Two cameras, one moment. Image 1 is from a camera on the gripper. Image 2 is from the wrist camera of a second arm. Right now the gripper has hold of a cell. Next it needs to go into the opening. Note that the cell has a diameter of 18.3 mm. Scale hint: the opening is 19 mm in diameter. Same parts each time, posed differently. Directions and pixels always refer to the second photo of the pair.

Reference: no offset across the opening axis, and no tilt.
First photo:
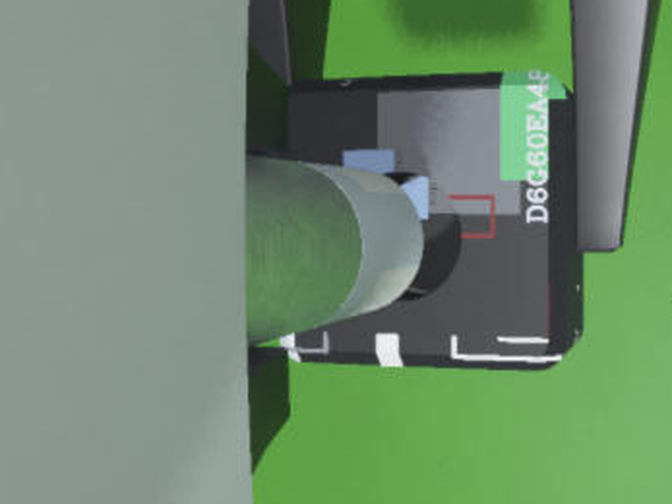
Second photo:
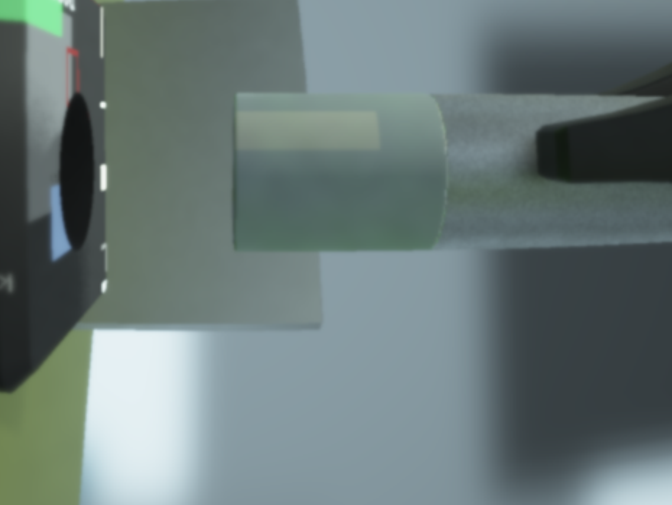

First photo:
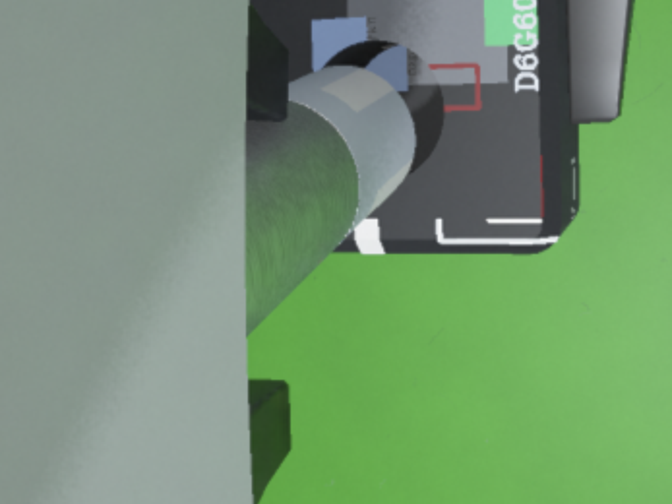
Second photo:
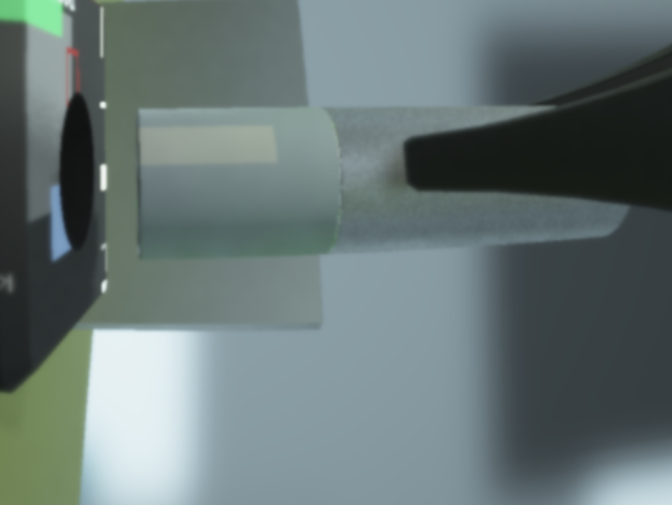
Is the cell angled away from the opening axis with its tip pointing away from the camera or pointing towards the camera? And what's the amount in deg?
towards, 8.5°
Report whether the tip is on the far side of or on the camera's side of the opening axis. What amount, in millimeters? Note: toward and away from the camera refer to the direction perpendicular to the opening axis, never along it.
far side, 2.9 mm
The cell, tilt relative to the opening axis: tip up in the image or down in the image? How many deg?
down, 1.3°

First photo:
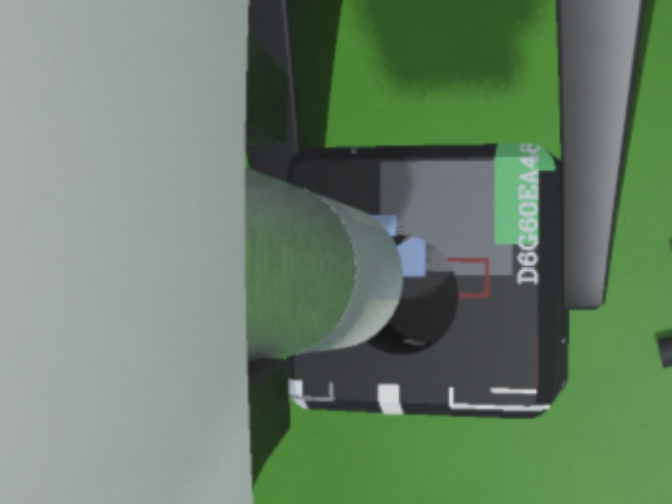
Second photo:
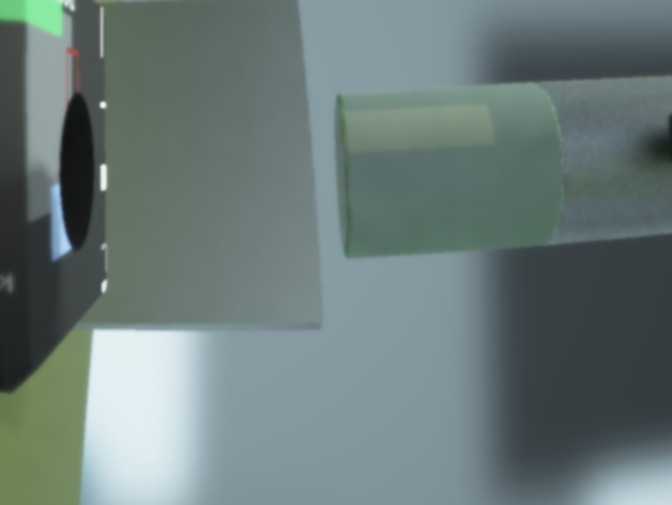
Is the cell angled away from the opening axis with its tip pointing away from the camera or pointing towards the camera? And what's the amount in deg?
away, 4.1°
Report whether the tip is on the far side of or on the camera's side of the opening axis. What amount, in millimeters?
camera's side, 3.9 mm
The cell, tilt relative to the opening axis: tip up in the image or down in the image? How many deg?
down, 3.0°

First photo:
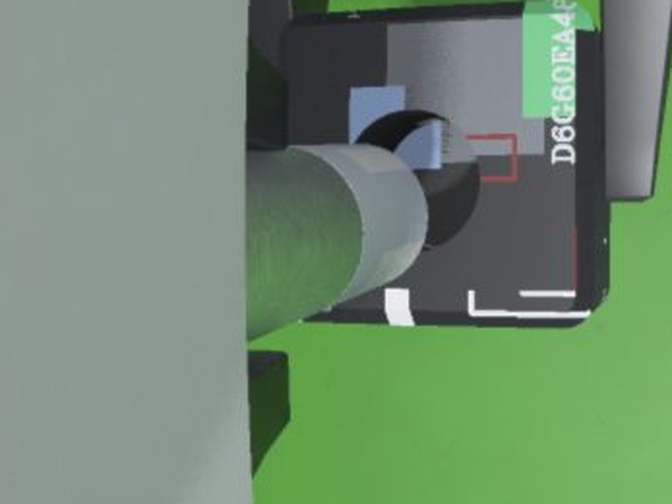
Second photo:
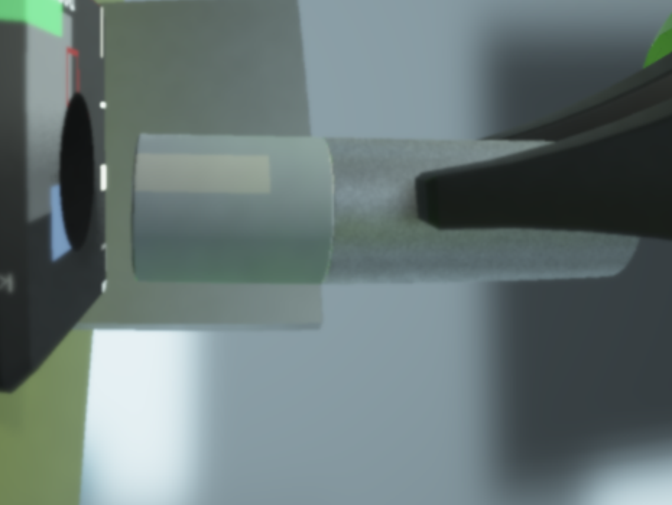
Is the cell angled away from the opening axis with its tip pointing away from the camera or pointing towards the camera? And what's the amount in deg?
towards, 4.1°
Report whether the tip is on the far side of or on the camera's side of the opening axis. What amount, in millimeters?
far side, 5.0 mm
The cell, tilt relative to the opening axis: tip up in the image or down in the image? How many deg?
up, 0.7°

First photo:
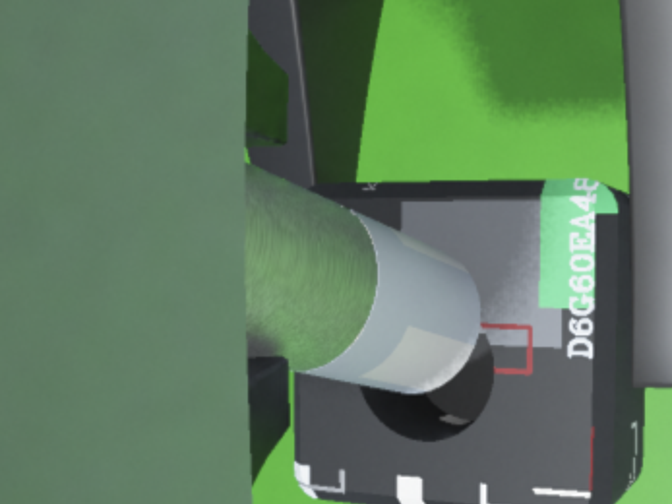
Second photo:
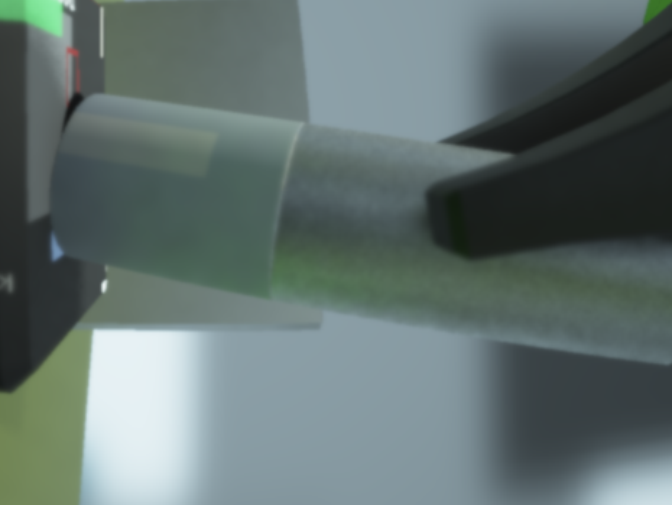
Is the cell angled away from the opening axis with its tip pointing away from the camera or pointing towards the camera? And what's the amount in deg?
away, 11.3°
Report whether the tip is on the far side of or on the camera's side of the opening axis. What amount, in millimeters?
camera's side, 6.1 mm
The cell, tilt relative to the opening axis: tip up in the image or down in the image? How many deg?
up, 9.1°
